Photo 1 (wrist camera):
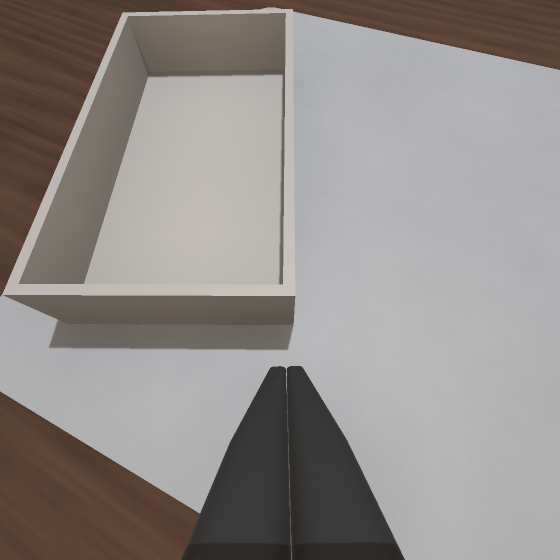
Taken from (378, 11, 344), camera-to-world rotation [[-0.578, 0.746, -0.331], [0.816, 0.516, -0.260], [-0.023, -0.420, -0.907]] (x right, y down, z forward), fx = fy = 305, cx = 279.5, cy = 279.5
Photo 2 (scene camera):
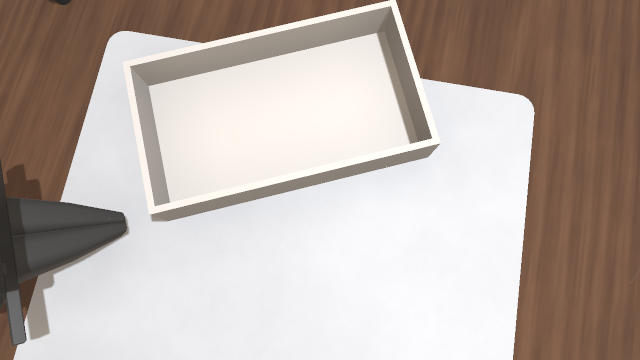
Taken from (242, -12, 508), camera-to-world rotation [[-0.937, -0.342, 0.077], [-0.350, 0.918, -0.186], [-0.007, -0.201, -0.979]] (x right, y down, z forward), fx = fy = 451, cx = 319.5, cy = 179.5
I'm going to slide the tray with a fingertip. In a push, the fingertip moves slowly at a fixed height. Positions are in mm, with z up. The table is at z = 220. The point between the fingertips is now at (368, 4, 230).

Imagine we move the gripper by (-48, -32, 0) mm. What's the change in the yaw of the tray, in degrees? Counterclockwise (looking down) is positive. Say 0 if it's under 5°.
10

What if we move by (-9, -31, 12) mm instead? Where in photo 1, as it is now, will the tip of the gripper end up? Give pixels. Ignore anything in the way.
(229, 304)

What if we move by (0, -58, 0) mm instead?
(169, 296)
